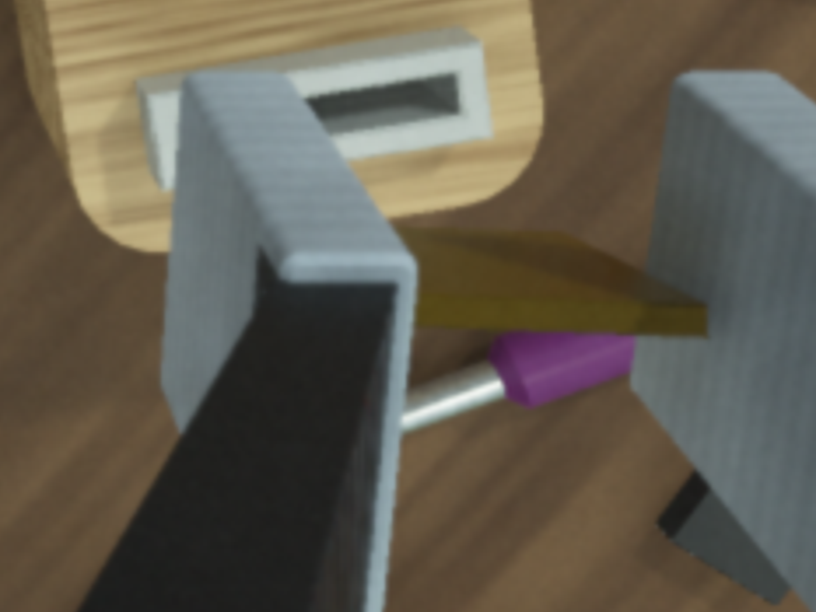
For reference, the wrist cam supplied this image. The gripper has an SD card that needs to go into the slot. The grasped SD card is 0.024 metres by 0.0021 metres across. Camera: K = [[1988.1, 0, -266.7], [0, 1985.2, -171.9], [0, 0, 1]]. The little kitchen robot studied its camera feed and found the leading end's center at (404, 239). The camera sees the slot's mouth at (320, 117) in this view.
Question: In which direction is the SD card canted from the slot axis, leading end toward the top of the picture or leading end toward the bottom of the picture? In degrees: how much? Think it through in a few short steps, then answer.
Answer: Leading end at (404, 239)
30 mm back along its center line: (500, 308)
If it were straight, that would be at (549, 401)
The difference has a component of 87.5 px toward the top of the picture
At about 14.84 px/mm, that's 87.5 / 14.84 = 5.9 mm
Its back end leans asin(5.9 / 30) = 11° that way, so its leading end points toward the bottom of the picture
Answer: down, 11 degrees

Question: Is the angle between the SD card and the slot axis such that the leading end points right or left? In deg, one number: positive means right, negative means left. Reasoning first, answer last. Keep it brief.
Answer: Leading end at (404, 239)
30 mm back along its center line: (500, 308)
If it were straight, that would be at (549, 401)
The difference has a component of 49.8 px left
At about 15.72 px/mm, that's 49.8 / 15.72 = 3.2 mm
Its back end leans asin(3.2 / 30) = 6° that way, so its leading end points right
Answer: 6

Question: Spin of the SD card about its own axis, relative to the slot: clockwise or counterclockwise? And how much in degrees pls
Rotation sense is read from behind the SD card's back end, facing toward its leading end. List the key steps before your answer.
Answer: Across its leading end, its midline runs from (404, 226) to (404, 252)
Matched to the slot, that would run from (402, 226) to (407, 252)
So it's rolled about 10° clockwise
Answer: clockwise, 10 degrees

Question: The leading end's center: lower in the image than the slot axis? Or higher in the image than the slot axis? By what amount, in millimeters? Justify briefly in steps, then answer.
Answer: Leading end at (404, 239), slot at (320, 117)
Gap along the axis ≈ 29.1 mm
Pushed straight in, it lands at (308, 131)
Its miss has a component of 14.2 px toward the bottom of the picture
Scale that way ≈ 10.35 px/mm
Offset = 14.2 / 10.35 = 1.4 mm
Answer: lower, 1.4 mm
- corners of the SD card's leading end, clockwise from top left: (249, 220), (563, 231), (563, 258), (249, 247)
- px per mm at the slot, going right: 10.8
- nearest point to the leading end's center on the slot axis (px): (419, 222)
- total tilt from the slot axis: 13 degrees
